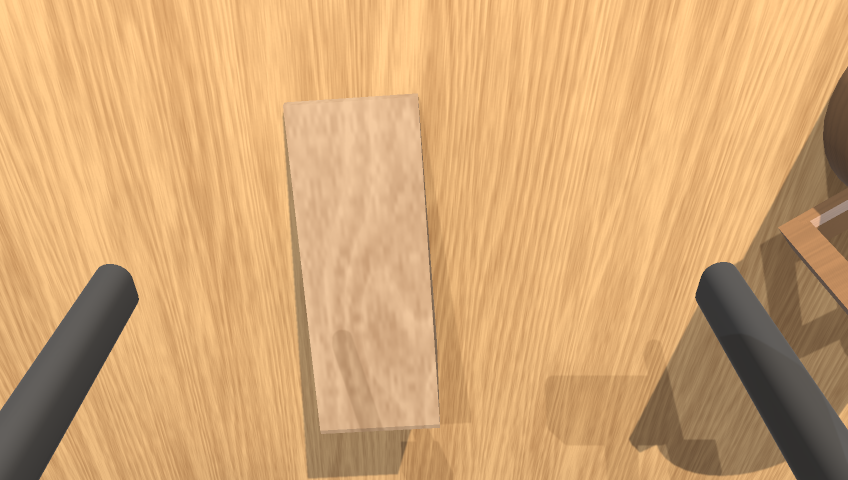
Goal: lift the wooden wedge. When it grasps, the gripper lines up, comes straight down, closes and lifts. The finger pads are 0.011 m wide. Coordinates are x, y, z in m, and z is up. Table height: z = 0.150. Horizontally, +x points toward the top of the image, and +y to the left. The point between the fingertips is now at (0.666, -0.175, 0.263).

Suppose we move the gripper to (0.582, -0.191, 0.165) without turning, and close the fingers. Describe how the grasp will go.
A finger hits the wooden wedge on the way in.

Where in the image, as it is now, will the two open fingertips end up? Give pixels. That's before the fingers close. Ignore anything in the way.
(324, 294) and (594, 293)
